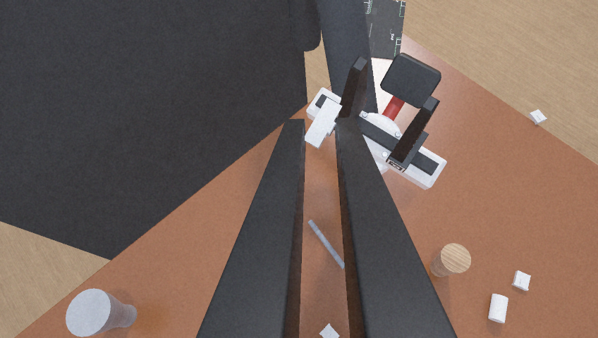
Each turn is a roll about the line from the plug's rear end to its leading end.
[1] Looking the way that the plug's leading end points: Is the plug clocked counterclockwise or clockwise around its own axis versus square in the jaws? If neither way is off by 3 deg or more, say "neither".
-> clockwise
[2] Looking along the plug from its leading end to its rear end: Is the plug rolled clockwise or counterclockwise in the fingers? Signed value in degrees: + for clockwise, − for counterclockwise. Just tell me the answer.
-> -31.2
